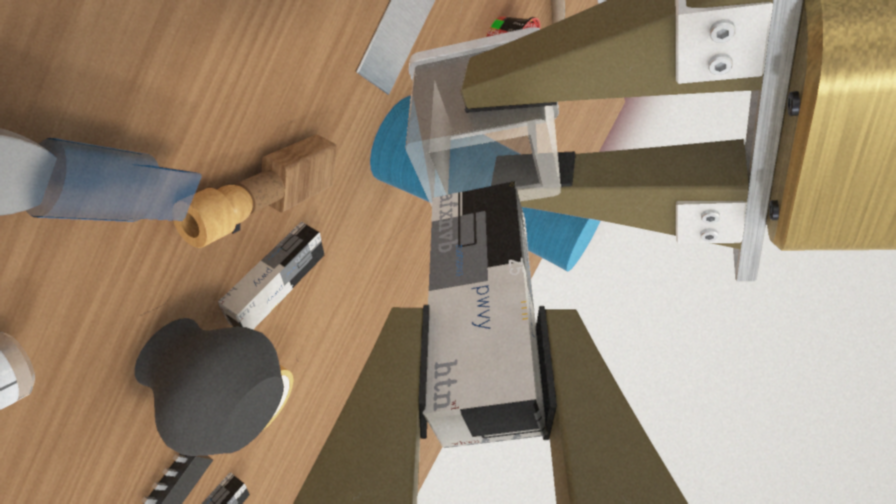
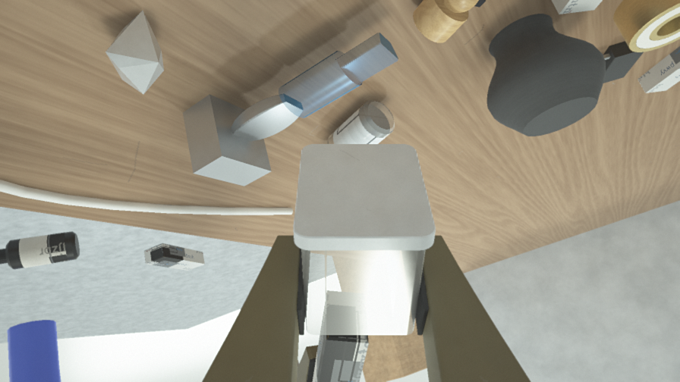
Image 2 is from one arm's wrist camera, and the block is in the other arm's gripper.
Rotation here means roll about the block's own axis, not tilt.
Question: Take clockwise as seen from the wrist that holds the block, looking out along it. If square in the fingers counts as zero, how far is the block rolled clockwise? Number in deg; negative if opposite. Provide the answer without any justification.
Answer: -15
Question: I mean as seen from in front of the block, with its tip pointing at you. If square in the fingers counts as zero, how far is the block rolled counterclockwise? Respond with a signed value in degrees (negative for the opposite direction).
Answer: -15
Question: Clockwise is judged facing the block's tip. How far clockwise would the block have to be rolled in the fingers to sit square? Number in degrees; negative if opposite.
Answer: -15
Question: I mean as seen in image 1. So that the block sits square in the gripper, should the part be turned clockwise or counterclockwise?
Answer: clockwise
